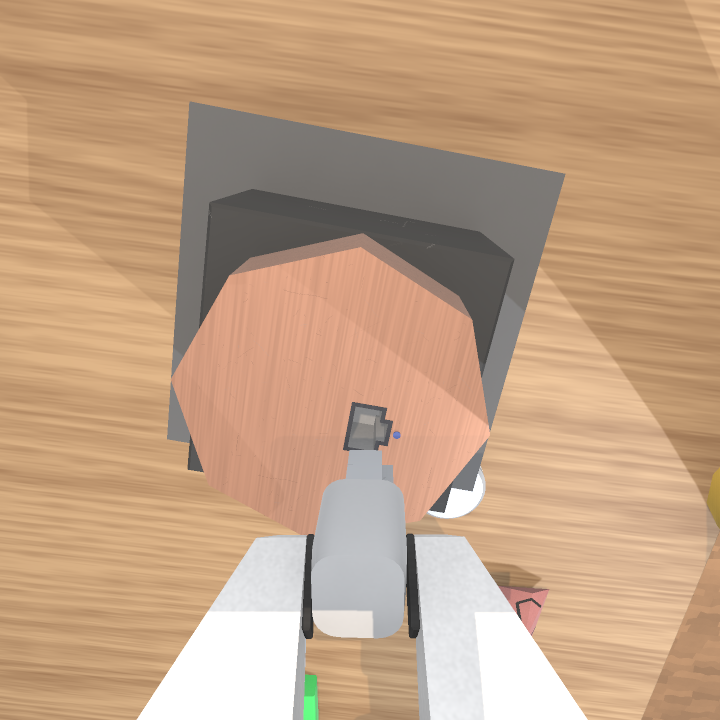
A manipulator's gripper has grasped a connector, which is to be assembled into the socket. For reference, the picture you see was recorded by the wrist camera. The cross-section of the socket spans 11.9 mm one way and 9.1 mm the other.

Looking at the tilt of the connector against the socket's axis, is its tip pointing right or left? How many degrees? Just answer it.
right, 1°
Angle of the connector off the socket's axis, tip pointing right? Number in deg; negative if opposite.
1
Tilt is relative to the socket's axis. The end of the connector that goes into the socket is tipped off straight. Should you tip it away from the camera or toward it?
toward
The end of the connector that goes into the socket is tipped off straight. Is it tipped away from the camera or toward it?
away
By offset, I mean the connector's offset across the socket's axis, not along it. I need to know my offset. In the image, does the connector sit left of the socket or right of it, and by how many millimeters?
Right of it, 0.7 mm
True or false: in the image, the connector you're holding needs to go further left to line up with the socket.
True
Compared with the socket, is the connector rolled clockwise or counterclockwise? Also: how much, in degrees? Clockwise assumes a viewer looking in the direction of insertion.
counterclockwise, 10°
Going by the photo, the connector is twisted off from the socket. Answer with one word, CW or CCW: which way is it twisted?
CCW
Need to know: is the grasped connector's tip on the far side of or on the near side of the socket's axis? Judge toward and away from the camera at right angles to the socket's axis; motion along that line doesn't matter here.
near side
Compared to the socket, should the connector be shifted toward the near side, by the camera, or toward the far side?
Toward the far side, 5.1 mm.
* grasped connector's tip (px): (365, 475)
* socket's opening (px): (364, 429)
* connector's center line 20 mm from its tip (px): (362, 532)
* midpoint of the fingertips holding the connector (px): (360, 540)
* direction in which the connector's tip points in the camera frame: [0.04, -0.30, 0.95]
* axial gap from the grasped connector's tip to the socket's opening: 30.1 mm
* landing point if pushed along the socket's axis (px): (368, 411)
